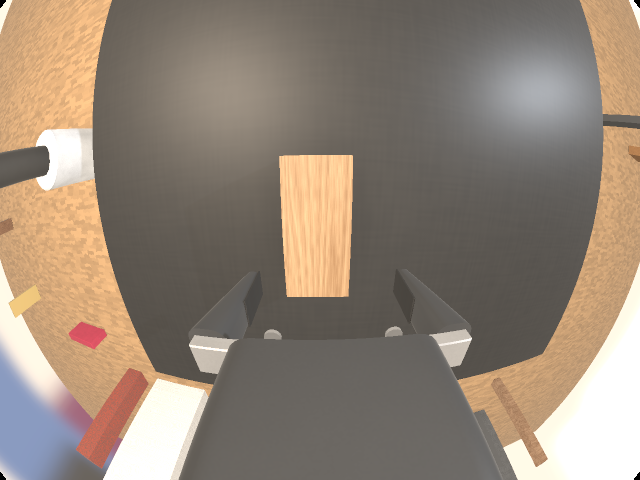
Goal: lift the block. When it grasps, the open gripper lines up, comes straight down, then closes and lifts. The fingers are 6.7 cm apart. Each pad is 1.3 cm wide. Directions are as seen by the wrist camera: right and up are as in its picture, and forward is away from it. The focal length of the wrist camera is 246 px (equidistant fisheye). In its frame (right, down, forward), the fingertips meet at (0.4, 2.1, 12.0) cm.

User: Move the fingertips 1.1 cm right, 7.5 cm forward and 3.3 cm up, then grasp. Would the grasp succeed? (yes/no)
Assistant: no

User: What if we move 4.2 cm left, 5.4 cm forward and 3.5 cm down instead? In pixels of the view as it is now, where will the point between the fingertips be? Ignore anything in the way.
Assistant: (268, 315)

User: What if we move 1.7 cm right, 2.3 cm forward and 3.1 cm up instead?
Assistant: (356, 223)

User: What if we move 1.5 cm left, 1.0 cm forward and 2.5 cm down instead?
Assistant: (300, 323)

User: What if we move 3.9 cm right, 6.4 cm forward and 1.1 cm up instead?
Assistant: (376, 253)

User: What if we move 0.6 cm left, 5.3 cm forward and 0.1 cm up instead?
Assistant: (317, 268)

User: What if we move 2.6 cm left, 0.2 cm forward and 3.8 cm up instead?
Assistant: (276, 205)

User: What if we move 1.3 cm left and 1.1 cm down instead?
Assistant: (302, 304)

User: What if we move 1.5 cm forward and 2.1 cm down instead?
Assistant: (327, 314)
